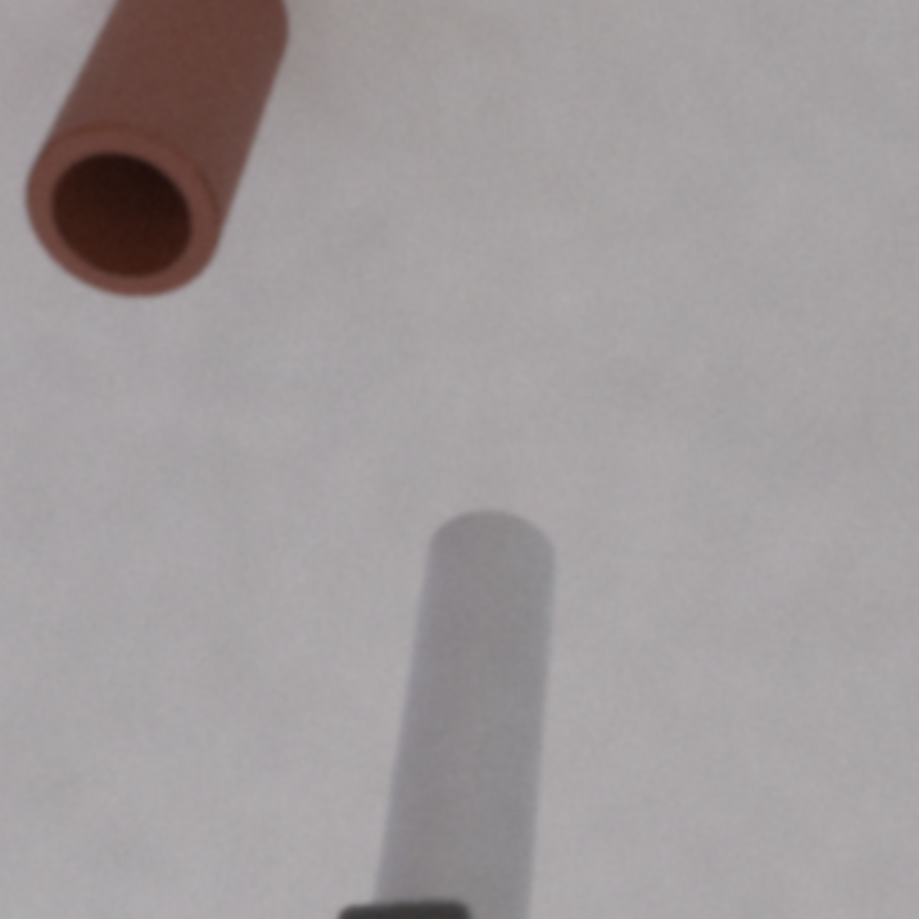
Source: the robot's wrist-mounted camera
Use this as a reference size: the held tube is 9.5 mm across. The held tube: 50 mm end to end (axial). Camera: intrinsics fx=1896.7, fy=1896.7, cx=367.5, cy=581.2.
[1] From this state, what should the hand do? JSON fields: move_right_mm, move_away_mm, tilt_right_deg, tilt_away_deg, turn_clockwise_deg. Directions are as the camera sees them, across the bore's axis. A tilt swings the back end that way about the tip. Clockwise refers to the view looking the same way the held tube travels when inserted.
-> {"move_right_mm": -31.0, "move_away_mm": -16.9, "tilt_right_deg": 0, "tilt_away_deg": 0, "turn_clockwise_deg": 0}

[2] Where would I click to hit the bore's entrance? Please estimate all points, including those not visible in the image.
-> (121, 216)

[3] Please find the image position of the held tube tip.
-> (491, 561)

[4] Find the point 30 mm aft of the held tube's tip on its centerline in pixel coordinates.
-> (453, 882)

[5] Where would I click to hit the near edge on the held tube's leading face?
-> (508, 513)

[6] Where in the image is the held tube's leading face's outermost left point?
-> (428, 545)

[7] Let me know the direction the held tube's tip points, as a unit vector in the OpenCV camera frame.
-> [0.12, -0.66, 0.74]

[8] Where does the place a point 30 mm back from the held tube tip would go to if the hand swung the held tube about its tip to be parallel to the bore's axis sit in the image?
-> (452, 884)

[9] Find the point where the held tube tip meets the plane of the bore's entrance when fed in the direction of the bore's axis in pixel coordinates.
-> (497, 510)
